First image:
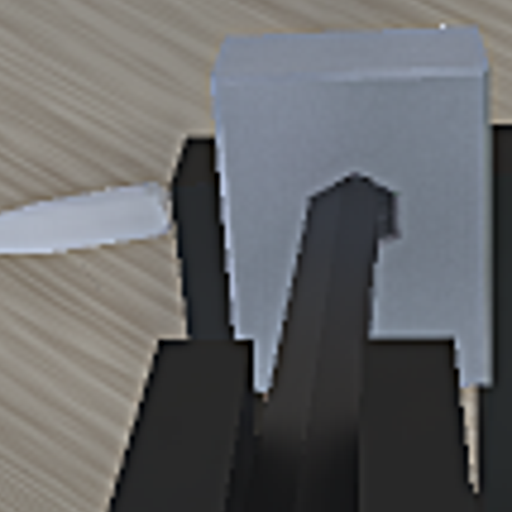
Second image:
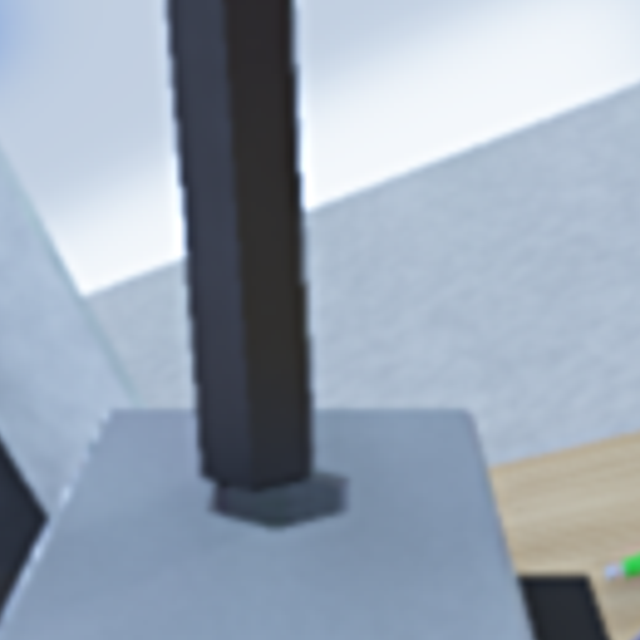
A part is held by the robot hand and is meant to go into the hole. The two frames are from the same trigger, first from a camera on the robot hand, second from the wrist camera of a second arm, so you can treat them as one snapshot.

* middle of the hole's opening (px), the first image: (358, 216)
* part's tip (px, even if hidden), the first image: (344, 213)
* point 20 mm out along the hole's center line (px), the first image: (356, 303)
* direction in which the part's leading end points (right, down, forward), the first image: [0.04, -0.34, 0.94]
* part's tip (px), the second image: (260, 470)
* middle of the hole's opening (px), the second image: (280, 494)
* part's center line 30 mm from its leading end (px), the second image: (233, 22)
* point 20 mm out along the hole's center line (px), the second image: (274, 208)
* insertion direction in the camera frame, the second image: [0.00, 0.95, 0.32]
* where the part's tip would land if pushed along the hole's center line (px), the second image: (260, 488)
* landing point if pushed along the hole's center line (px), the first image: (344, 208)
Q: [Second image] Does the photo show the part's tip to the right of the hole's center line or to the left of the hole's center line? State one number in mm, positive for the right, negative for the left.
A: -1.4
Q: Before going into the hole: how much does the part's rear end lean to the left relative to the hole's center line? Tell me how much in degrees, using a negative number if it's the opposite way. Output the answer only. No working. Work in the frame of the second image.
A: 2
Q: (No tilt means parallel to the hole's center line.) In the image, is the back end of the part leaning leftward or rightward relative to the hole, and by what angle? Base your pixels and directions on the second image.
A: Leftward, 2°
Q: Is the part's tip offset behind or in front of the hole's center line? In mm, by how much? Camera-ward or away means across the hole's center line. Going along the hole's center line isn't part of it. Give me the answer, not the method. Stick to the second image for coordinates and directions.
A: behind, 1.1 mm
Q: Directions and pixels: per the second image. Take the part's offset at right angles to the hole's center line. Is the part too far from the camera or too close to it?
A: Too far from the camera, by 1.1 mm.
